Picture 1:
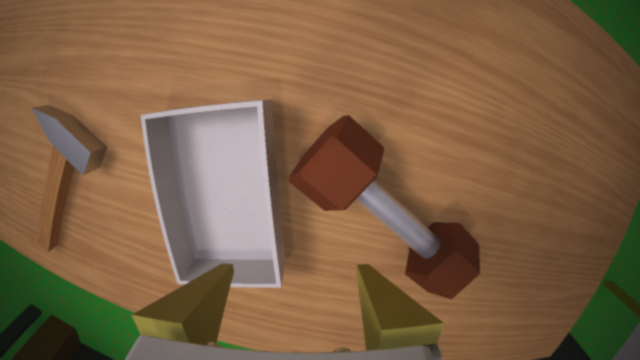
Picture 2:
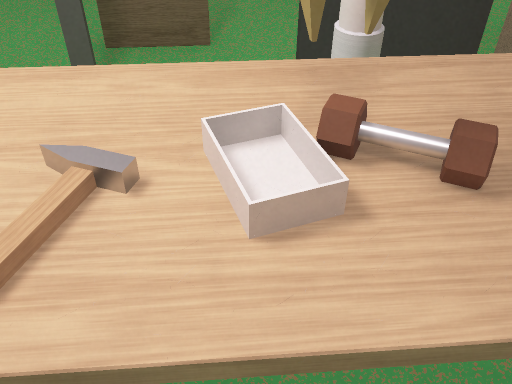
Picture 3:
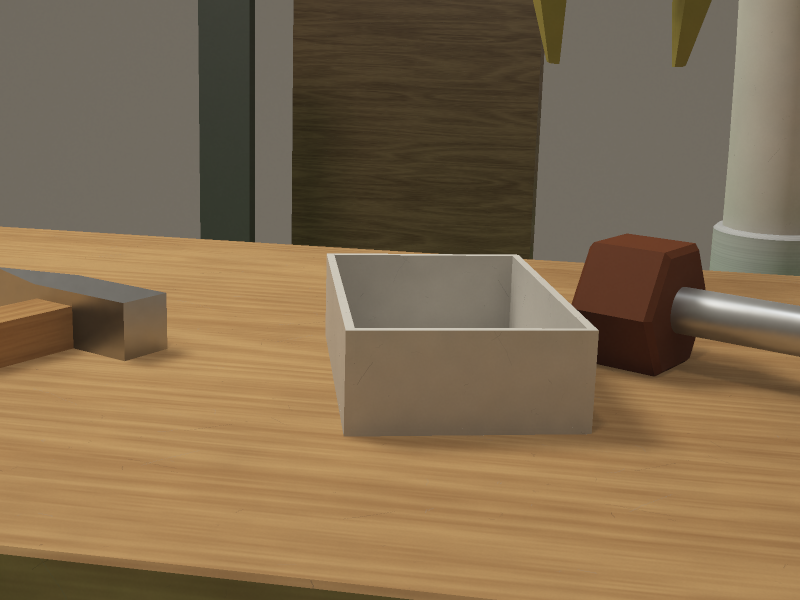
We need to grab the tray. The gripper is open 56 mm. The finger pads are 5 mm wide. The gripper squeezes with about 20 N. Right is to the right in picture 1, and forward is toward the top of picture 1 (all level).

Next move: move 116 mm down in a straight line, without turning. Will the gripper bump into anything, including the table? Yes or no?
Yes
